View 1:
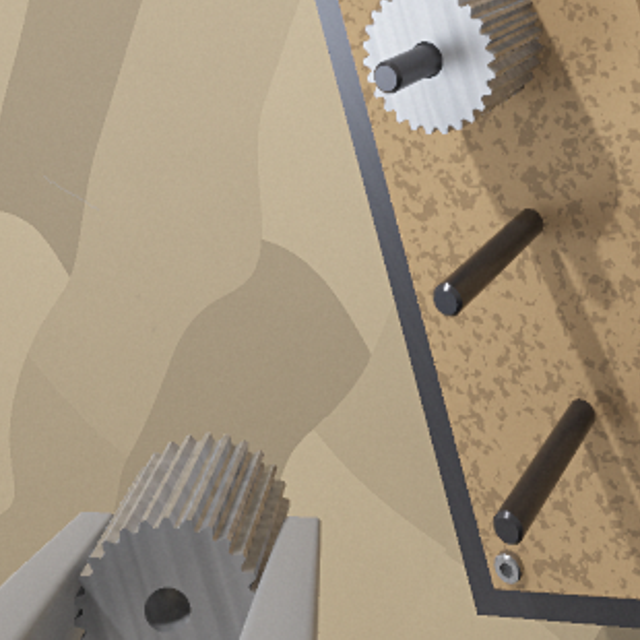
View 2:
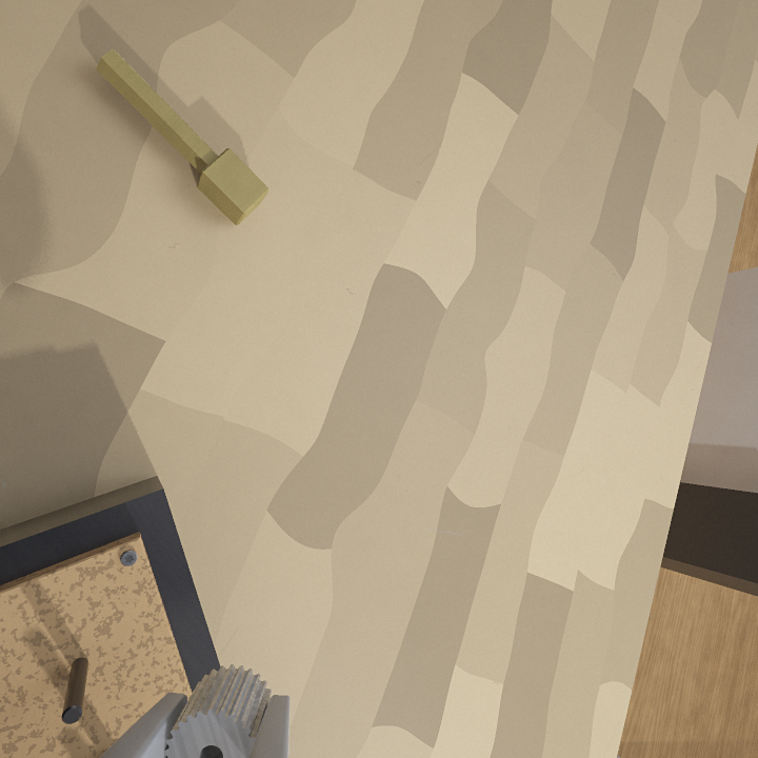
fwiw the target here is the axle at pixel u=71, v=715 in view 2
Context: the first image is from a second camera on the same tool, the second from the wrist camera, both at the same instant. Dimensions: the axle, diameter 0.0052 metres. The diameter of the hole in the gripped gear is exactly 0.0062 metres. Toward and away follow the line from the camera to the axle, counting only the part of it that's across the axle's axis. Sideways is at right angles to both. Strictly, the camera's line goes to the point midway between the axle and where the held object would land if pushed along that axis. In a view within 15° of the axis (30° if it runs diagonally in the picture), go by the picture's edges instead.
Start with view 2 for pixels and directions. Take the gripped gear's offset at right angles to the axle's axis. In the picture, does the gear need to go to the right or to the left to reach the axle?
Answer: It needs to go to the left.
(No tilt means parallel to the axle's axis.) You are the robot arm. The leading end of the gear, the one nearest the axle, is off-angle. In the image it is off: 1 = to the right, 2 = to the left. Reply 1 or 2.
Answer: 1
